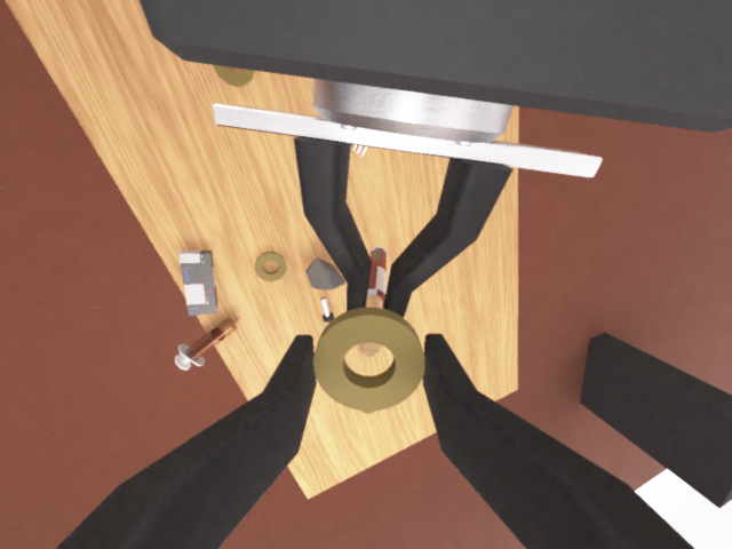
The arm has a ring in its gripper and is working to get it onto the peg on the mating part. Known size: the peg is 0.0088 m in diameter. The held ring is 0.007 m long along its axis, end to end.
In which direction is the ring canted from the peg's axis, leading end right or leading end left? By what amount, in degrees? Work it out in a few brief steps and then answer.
Leading end at (369, 354)
10 mm back along its center line: (369, 370)
If it were straight, that would be at (367, 372)
The difference has a component of 1.6 px right
At about 2.75 px/mm, that's 1.6 / 2.75 = 0.6 mm
Its back end leans asin(0.6 / 10) = 3° that way, so its leading end points left
Final answer: Left, 3 degrees
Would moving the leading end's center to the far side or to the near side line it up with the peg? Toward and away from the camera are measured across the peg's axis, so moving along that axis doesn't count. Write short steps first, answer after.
Leading end at (369, 354), peg at (369, 350)
Gap along the axis ≈ 6.9 mm
Pushed straight on, it lands at (370, 344)
Its miss has a component of 6.2 px to the near side
Scale that way ≈ 1.96 px/mm
Offset = 6.2 / 1.96 = 3.2 mm
Final answer: Far side
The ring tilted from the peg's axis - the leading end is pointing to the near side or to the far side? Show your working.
If it were straight, the ring would be seen about 38° from end-on
It's seen about 33° from end-on
Its back end leans 38 - 33 = 5° to the near side, so its leading end points to the far side
Final answer: Far side
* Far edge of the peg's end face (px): (369, 356)
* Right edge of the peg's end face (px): (376, 351)
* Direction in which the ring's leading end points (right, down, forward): [0.00, -0.30, 0.95]
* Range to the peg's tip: 12.4 cm
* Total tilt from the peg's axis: 6 degrees
